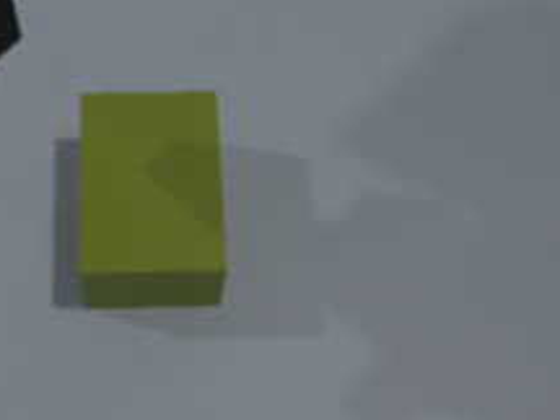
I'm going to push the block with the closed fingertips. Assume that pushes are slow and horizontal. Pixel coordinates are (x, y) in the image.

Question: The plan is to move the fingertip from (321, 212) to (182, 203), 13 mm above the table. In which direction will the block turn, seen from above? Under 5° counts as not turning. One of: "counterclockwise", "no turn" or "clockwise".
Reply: no turn
